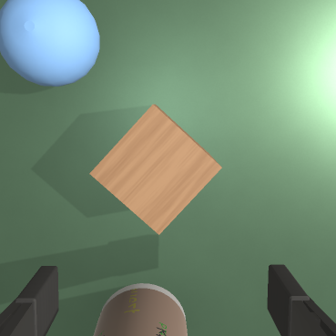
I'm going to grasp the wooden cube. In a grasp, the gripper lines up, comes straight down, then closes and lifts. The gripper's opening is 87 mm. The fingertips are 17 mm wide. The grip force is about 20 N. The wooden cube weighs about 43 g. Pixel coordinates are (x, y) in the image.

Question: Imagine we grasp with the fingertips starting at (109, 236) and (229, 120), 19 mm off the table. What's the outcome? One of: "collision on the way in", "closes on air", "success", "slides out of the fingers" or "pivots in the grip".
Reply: success
